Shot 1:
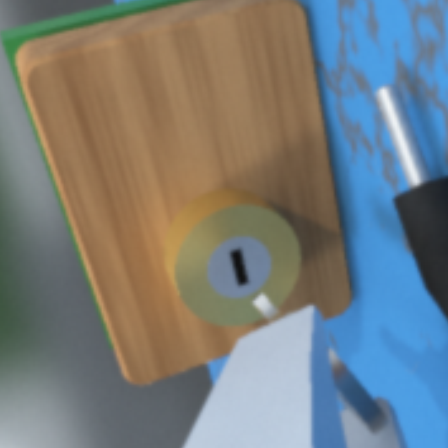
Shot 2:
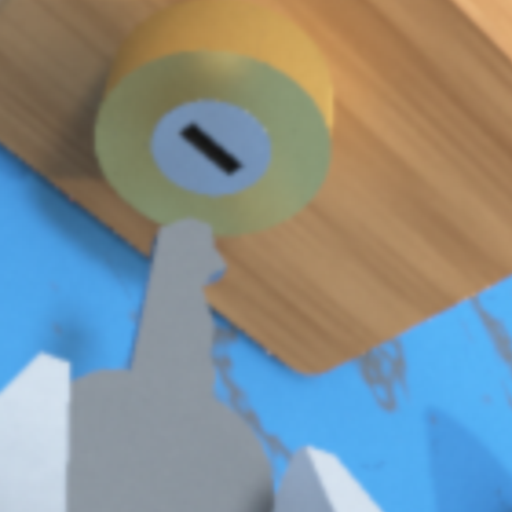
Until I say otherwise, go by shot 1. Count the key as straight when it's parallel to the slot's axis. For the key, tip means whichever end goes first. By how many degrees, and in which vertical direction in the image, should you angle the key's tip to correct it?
3° up
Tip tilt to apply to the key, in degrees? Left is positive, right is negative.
-4°
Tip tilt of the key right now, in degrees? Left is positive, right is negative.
+4°
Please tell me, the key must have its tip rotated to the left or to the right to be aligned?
To the right.
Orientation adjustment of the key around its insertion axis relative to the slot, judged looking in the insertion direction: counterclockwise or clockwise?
clockwise
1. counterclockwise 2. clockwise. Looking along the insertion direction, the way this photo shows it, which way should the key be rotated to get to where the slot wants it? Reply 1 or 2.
2
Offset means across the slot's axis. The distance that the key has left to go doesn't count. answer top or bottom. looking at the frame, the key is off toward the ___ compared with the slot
bottom
